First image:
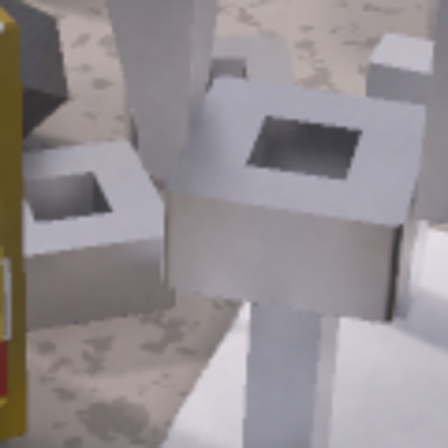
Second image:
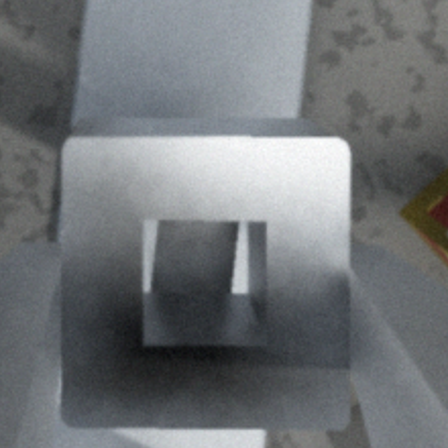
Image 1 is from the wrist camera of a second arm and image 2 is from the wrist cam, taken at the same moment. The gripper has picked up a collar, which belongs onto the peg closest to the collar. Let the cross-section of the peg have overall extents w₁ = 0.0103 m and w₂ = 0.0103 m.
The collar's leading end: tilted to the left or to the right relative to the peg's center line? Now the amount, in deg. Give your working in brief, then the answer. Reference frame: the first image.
Leading end at (298, 244)
10 mm back along its center line: (302, 181)
If it were straight, that would be at (302, 181)
The difference has a component of 0.0 px to the left
At about 7.57 px/mm, that's 0.0 / 7.57 = 0.0 mm
Its tail end leans asin(0.0 / 10) = 0° that way
Answer: 0 degrees
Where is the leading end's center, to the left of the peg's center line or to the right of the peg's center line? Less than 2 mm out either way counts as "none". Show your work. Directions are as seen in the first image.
Leading end at (298, 244), peg at (301, 237)
Gap along the axis ≈ 0.2 mm
Pushed straight on, it lands at (297, 245)
Its miss has a component of 2.4 px to the left
Scale that way ≈ 7.39 px/mm
Offset = 2.4 / 7.39 = 0.3 mm
Answer: none
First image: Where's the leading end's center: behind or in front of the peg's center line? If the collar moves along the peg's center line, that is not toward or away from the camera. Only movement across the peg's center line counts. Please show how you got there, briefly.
The first image: leading end at (298, 244), peg at (301, 237)
The second image: leading end at (195, 240), peg at (194, 257)
Let g be the gap along the axis, d the offset away from the first image's camera, and s the offset to the right in the first image
s ≈ -0.3 mm
In the first image it looks -1.1 mm out along the axis: 0.84 g + 0.55 d = -1.1
In the second image it looks -2.0 mm out along the axis: 0.31 g + 0.95 d - 0.07 s = -2.0
Solving: g = 0.1 mm, d = -2.2 mm
Answer: in front
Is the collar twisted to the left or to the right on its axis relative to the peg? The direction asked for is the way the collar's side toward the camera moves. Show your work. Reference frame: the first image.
Across its leading end, its midline runs from (187, 227) to (410, 262)
Matched to the peg, that would run from (191, 220) to (407, 269)
So it's rolled about 6° to the right
Answer: right
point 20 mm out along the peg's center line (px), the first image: (310, 108)
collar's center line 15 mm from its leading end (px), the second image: (205, 281)
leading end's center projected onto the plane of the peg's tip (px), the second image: (194, 239)
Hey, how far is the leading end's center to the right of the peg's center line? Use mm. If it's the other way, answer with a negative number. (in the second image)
0.5
